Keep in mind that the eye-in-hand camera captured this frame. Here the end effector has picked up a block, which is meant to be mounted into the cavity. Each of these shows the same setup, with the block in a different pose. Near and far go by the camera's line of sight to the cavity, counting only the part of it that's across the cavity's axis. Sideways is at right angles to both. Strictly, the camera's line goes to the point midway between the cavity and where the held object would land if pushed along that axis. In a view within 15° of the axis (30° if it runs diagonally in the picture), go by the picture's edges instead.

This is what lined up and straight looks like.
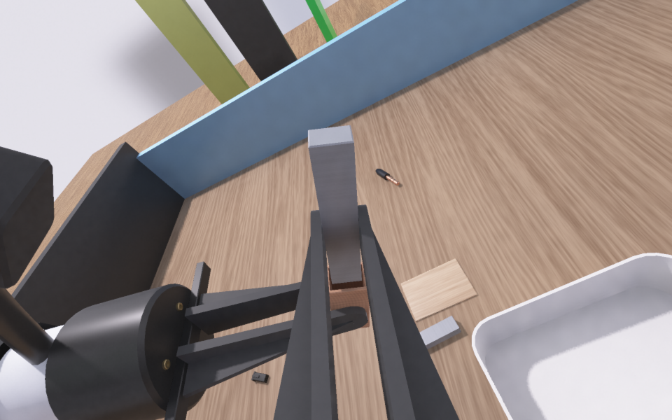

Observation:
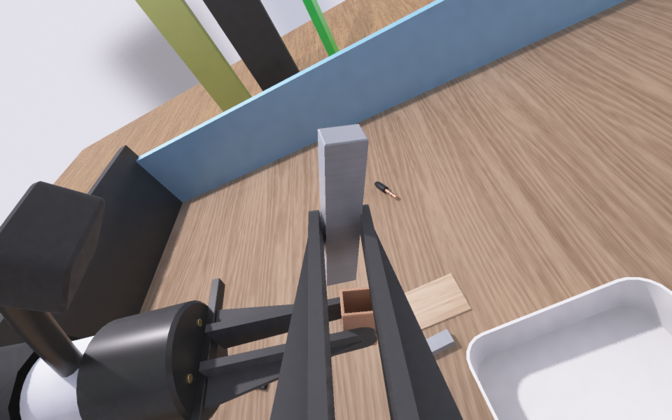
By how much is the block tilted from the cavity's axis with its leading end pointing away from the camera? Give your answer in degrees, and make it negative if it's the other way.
-1

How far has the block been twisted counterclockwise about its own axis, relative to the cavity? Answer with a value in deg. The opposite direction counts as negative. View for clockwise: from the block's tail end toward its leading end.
10

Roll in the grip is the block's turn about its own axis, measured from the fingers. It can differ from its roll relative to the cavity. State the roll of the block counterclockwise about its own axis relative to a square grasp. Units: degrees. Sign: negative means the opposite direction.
10

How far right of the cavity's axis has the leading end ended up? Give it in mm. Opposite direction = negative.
-10

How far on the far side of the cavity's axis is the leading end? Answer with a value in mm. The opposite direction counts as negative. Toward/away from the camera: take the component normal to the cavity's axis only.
0

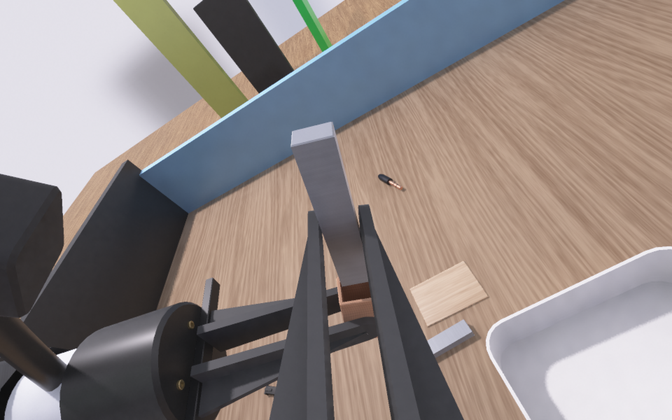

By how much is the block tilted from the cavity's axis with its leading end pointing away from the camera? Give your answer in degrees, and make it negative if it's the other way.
-3

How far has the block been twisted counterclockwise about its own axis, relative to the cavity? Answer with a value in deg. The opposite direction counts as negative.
-2

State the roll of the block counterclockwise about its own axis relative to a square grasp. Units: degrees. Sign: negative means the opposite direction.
0

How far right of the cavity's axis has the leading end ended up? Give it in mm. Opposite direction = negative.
0

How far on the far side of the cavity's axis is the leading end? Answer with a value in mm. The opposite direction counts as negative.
3

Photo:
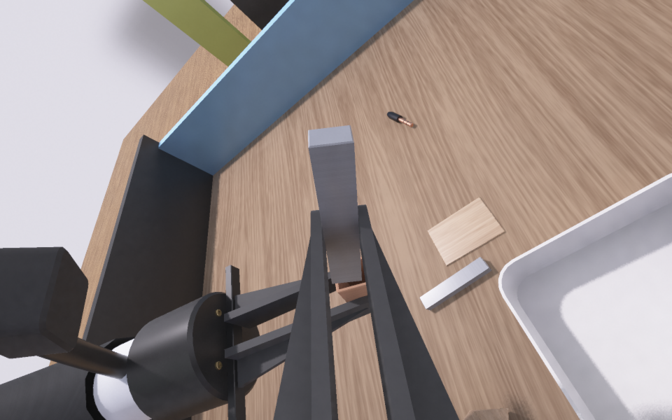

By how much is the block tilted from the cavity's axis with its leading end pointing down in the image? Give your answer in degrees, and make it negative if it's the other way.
12

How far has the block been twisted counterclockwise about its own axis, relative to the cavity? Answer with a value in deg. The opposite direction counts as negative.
-3

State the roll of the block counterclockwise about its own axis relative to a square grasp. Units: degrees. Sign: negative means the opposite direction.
0

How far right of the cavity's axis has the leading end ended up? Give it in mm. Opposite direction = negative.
0

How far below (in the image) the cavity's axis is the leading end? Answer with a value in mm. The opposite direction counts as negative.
5

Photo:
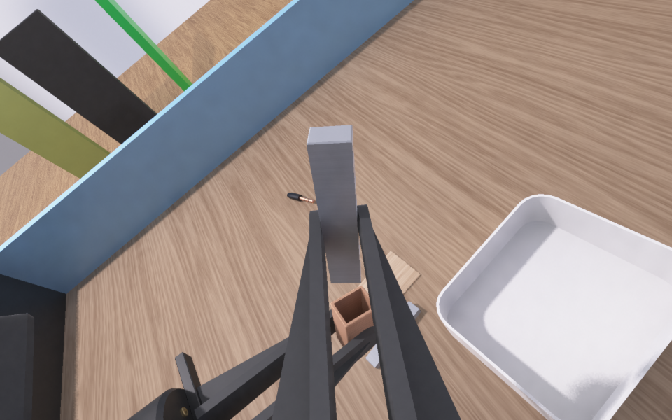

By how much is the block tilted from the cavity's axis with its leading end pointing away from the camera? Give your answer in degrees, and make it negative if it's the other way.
-1

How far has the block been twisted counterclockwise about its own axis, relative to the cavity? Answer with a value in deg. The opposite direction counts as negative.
-33

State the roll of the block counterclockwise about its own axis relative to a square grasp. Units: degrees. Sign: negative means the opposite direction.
-7

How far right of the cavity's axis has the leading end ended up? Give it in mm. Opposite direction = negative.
-2

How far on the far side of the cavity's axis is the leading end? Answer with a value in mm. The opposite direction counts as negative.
5

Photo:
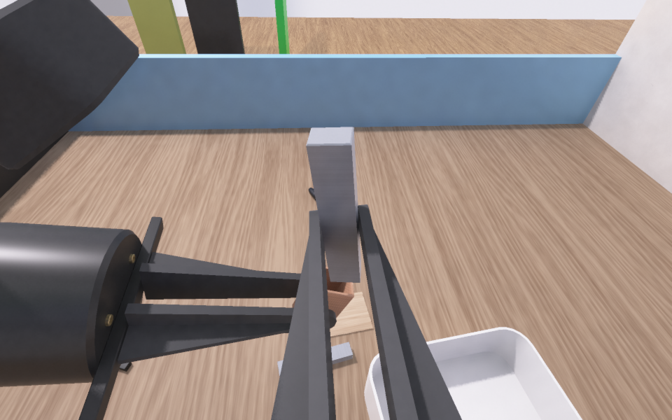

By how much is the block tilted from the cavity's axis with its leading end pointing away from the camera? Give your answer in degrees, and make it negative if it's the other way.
18

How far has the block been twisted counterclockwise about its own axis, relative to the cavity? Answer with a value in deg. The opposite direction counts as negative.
-10

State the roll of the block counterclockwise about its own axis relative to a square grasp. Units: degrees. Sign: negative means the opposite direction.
-10

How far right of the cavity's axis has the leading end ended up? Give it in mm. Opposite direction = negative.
2

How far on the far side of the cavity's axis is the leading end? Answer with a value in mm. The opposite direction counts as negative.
-4

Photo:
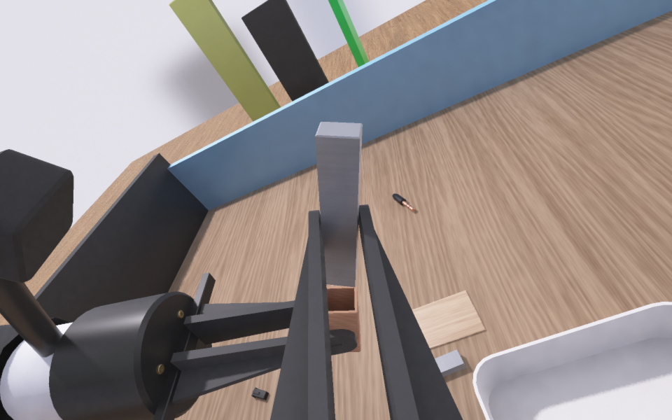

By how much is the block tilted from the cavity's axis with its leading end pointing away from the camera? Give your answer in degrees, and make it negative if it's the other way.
0

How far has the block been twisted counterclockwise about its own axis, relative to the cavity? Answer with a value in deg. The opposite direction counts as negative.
-6

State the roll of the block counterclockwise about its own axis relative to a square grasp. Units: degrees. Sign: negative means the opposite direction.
-12

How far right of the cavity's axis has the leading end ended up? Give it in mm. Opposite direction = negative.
3

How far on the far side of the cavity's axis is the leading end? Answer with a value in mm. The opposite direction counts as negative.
3

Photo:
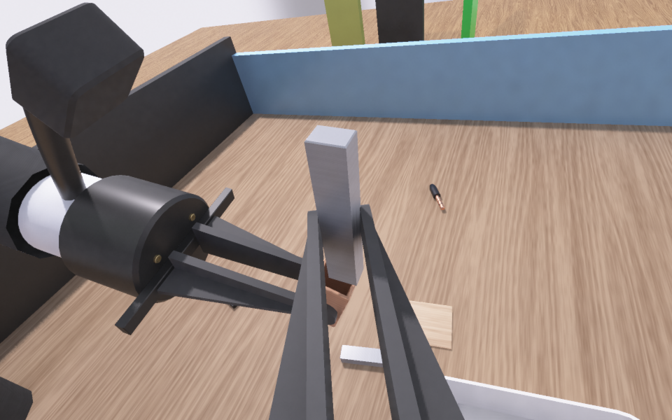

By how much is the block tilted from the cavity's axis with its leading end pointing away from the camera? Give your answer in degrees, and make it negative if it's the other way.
-1

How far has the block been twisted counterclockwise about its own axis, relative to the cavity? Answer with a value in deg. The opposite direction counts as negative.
0

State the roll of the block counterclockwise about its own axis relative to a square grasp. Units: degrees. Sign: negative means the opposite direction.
-26

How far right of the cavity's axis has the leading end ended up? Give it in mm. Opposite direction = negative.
4
